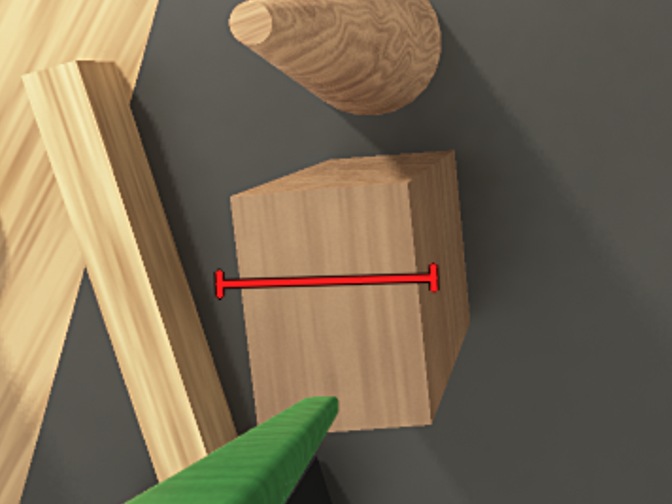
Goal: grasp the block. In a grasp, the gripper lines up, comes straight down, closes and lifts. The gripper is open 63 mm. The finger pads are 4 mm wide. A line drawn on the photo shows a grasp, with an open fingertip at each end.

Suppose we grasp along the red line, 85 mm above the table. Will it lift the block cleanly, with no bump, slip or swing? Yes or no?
No
